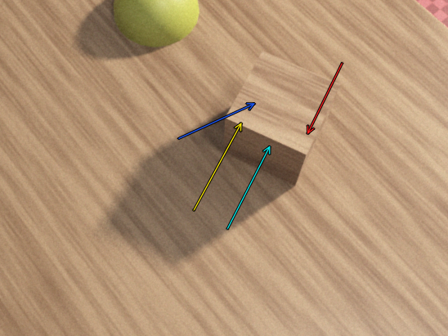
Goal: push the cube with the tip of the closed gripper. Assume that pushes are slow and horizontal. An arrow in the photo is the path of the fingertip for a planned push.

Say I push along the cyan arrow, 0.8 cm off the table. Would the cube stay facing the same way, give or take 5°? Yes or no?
Yes

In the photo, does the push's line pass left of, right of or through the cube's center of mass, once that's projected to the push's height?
Through it

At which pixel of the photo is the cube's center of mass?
(279, 120)

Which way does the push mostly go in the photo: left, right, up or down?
up

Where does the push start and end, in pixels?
From (227, 228) to (269, 146)
